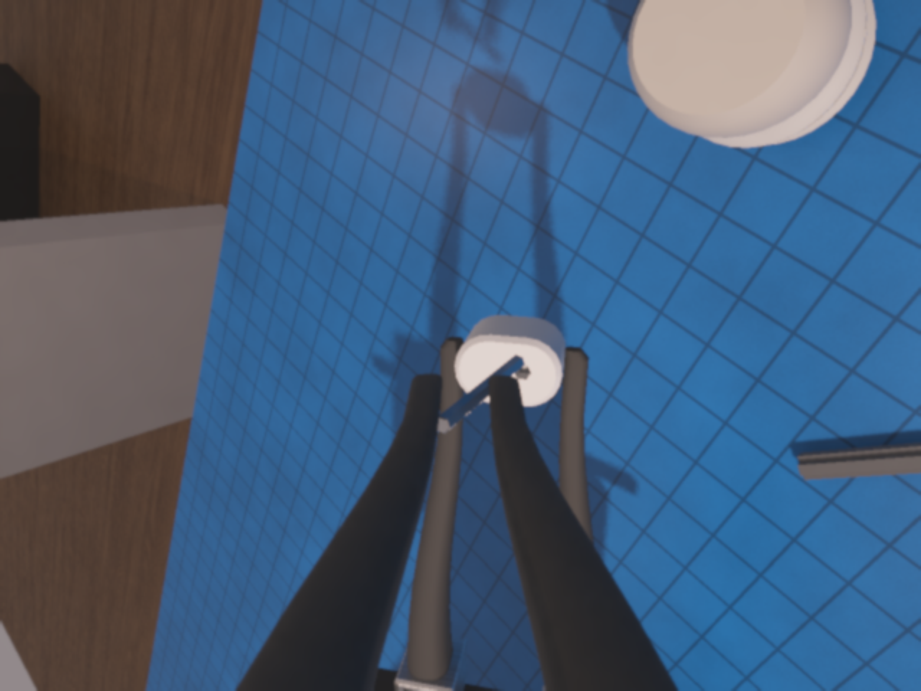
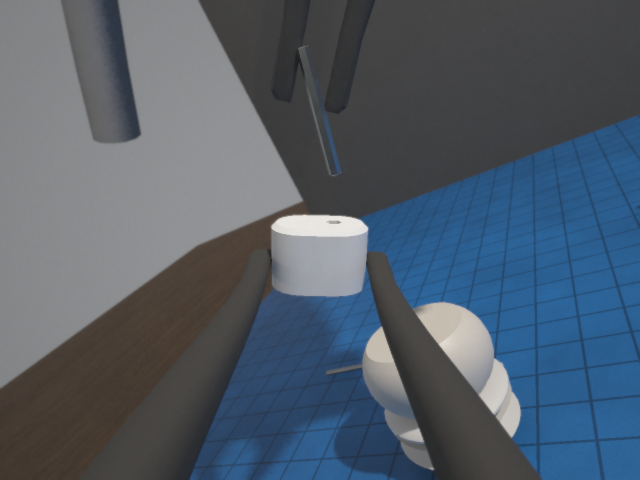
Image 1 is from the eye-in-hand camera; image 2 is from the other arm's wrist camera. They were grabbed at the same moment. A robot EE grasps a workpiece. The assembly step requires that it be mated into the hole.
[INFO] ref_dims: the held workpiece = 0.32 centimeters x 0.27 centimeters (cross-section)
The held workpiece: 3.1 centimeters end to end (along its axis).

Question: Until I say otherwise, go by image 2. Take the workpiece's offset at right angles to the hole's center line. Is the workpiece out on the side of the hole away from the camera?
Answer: Yes
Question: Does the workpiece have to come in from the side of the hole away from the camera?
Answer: Yes
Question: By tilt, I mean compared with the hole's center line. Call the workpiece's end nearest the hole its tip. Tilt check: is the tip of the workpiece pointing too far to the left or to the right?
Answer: right
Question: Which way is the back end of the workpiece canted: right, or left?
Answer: It's canted left.
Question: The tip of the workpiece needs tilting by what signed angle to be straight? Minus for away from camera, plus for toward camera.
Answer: +2°
